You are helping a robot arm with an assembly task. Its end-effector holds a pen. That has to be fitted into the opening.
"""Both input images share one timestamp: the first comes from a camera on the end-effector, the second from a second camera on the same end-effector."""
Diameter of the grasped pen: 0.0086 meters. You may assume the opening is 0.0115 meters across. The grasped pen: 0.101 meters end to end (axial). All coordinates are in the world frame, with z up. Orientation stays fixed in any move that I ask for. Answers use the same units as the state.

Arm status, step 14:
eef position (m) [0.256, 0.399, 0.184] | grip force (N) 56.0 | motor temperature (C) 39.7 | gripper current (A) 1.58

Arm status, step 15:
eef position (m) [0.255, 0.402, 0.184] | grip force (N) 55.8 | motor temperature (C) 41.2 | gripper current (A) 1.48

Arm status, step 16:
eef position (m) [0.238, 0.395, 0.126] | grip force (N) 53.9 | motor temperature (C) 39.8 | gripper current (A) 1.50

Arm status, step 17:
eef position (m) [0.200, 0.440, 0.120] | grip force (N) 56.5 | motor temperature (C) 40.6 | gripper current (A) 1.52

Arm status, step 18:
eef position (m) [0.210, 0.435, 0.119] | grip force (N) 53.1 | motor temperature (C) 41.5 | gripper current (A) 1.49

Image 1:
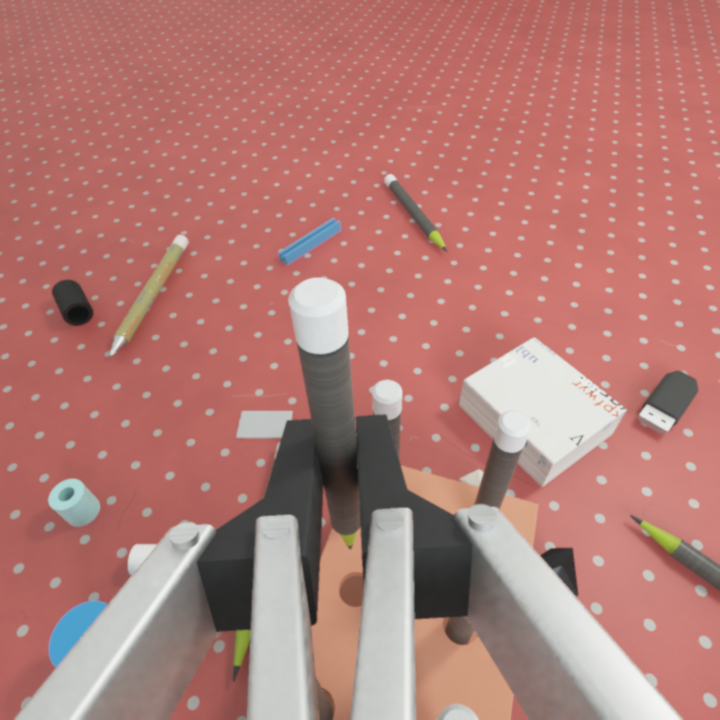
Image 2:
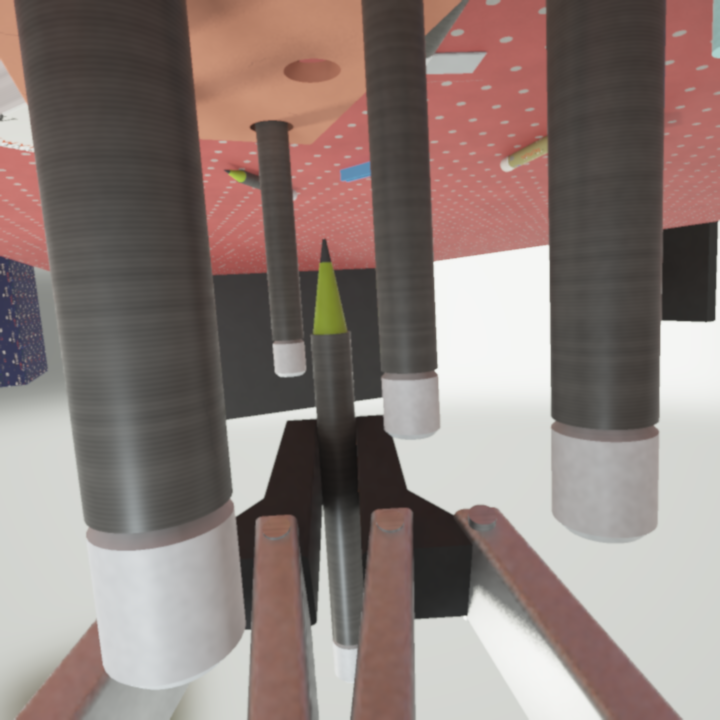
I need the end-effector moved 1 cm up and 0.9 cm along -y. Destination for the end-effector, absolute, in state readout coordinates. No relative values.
[0.210, 0.426, 0.129]

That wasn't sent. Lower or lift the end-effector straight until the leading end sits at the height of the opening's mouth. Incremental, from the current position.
[0.000, 0.000, -0.033]

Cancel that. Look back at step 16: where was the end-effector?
[0.238, 0.395, 0.126]
